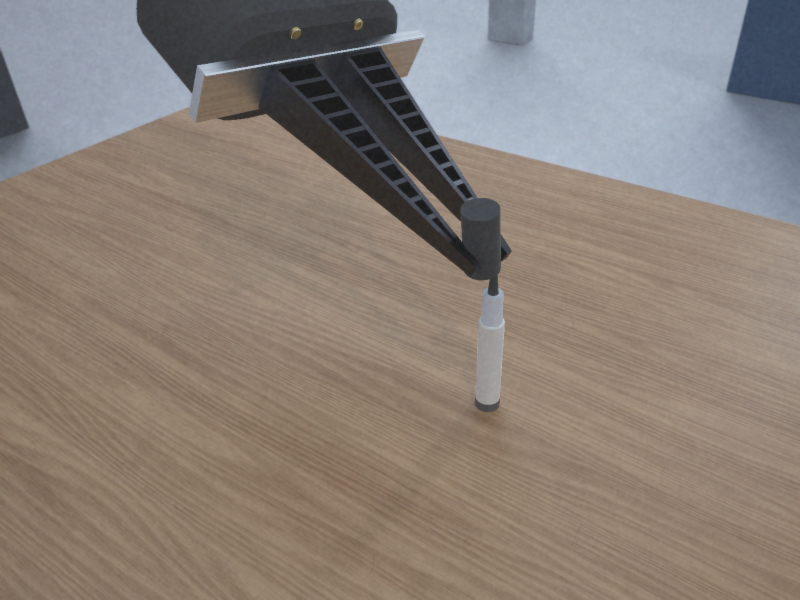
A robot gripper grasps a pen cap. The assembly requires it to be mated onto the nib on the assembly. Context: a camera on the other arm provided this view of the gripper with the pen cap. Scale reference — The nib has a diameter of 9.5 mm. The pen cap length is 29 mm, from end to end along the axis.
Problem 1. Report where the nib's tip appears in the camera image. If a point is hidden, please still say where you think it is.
(494, 273)

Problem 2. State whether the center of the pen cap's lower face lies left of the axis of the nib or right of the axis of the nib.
left

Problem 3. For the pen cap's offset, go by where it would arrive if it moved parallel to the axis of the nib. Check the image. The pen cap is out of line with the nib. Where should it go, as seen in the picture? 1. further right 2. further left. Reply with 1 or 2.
1

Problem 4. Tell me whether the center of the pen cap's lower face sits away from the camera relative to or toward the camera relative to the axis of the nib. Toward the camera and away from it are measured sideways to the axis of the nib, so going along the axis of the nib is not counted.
toward

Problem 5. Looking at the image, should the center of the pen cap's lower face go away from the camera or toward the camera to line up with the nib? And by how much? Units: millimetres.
away, 2.5 mm

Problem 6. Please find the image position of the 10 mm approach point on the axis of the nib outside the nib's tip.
(495, 252)

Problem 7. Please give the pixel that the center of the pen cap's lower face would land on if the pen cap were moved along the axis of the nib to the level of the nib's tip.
(481, 276)

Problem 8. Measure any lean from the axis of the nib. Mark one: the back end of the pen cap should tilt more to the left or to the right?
right

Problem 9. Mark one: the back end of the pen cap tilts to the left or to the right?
left

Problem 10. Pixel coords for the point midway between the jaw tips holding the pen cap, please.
(491, 264)

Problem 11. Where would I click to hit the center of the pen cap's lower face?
(482, 268)

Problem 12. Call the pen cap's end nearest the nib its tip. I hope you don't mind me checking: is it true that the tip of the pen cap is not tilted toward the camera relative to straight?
Yes

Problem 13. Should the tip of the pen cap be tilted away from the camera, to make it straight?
No

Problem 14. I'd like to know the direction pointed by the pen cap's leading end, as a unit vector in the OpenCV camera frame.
[0.09, 0.73, 0.67]

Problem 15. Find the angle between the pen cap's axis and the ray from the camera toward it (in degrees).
49.8 degrees
